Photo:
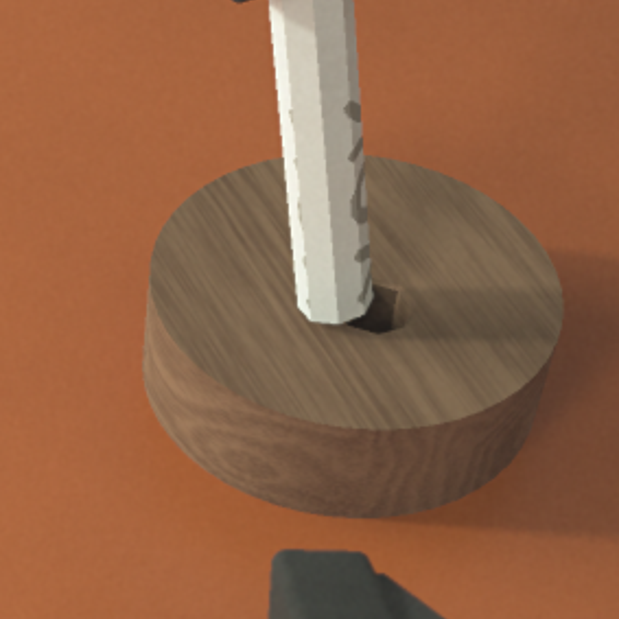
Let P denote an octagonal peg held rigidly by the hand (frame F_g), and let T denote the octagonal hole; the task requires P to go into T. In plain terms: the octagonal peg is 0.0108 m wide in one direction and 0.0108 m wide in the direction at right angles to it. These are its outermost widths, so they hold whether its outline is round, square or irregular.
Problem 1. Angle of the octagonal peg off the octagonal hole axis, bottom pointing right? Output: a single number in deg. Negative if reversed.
12
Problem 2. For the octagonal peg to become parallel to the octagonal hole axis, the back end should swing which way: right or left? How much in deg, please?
right, 12°
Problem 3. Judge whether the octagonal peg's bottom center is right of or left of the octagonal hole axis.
left
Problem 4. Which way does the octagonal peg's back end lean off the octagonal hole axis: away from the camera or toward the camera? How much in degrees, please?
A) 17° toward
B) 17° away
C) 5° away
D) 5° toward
C
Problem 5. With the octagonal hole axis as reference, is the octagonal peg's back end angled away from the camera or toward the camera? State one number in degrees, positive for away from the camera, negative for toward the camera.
5
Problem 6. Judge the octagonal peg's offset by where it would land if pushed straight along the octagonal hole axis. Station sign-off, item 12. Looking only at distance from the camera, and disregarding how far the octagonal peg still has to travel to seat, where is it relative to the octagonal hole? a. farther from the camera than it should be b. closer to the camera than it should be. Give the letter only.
b
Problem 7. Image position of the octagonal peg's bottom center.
(335, 306)
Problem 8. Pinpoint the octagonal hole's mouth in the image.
(374, 305)
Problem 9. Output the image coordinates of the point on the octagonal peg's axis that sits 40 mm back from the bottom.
(316, 72)
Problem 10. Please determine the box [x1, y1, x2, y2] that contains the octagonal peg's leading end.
[304, 288, 366, 324]
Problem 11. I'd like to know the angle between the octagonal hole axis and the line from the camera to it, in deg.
50°
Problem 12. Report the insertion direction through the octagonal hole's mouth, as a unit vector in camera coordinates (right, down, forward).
[-0.03, 0.61, 0.79]
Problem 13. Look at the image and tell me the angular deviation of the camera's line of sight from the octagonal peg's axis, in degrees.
55°
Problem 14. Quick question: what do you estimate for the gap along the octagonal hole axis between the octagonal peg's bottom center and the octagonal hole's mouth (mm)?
1 mm
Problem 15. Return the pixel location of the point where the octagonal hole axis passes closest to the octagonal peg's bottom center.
(375, 299)
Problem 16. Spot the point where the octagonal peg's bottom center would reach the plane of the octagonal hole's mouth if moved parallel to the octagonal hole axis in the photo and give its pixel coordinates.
(334, 312)
